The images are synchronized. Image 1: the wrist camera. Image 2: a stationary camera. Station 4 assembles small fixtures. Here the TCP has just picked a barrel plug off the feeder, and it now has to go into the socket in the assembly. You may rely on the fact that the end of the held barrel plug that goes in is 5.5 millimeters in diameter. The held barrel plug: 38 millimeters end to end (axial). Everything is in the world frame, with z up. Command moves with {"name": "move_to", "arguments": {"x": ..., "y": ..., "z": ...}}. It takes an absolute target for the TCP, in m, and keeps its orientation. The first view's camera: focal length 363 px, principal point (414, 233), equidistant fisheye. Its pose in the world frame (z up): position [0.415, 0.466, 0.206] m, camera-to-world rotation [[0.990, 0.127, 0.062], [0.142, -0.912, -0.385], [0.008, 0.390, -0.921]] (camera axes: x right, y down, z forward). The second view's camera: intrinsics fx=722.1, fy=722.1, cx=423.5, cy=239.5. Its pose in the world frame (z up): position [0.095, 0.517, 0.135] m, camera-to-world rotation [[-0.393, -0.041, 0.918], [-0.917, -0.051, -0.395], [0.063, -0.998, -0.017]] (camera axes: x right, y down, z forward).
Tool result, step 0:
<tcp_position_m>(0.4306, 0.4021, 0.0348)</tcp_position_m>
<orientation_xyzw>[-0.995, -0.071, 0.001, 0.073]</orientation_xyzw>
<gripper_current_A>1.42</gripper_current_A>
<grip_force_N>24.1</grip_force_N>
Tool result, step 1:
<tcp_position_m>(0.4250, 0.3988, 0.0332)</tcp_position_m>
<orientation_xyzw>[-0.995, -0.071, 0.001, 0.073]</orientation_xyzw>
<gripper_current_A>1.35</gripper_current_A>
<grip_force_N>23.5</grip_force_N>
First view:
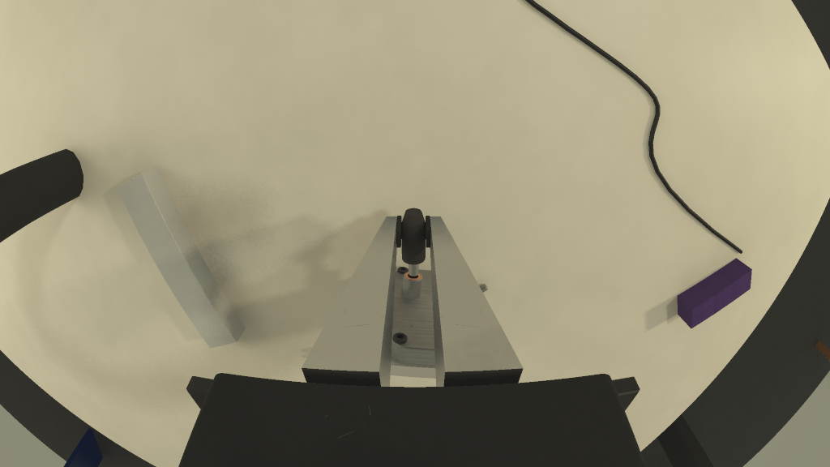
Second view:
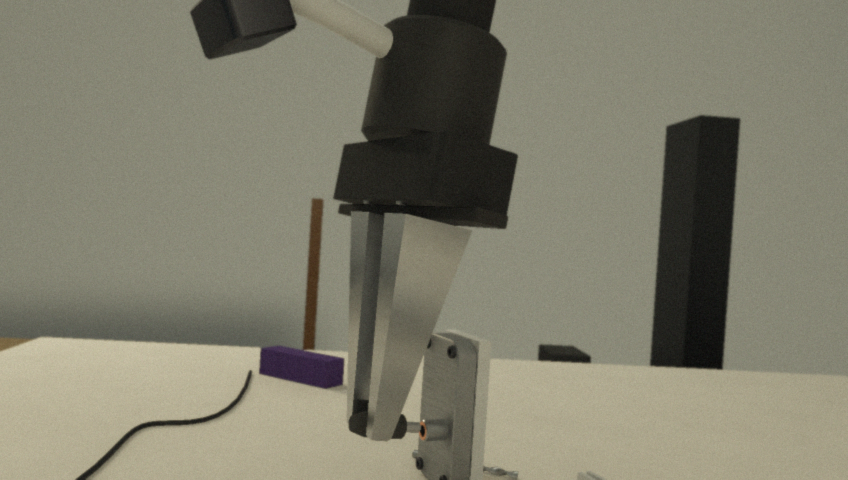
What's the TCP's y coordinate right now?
0.3988
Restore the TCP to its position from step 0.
{"name": "move_to", "arguments": {"x": 0.4306, "y": 0.4021, "z": 0.0348}}
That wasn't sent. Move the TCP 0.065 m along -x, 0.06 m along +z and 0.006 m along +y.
{"name": "move_to", "arguments": {"x": 0.3600, "y": 0.4048, "z": 0.0932}}
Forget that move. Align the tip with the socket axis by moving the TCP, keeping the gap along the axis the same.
{"name": "move_to", "arguments": {"x": 0.4249, "y": 0.3988, "z": 0.0315}}
